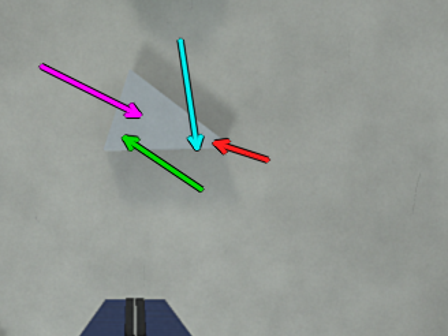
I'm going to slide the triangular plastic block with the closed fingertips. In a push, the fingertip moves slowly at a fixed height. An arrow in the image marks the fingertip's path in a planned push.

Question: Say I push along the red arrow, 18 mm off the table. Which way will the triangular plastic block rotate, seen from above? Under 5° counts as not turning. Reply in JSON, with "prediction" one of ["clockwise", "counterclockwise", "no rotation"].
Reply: {"prediction": "no rotation"}
